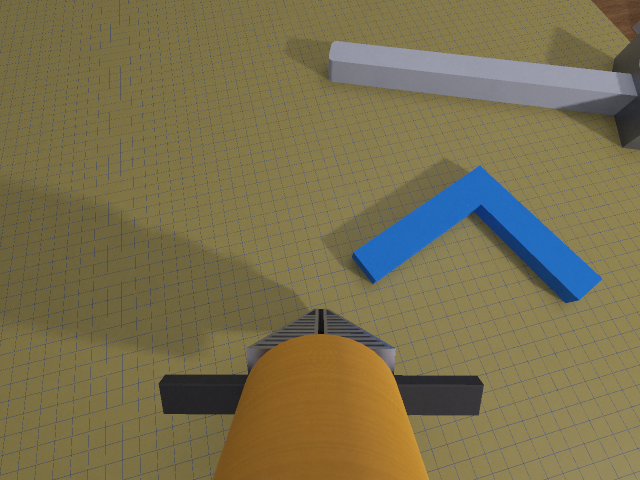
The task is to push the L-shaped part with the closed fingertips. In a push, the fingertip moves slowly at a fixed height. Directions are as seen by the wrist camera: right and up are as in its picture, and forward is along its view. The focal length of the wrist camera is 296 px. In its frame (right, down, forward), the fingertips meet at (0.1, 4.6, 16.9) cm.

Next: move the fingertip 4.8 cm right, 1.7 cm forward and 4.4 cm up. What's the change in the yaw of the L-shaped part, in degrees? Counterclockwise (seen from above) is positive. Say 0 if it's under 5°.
-10

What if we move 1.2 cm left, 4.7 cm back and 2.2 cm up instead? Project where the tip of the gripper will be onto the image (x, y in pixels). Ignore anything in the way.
(292, 299)

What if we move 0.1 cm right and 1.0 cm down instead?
(322, 337)

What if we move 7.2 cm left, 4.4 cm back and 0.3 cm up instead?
(152, 341)
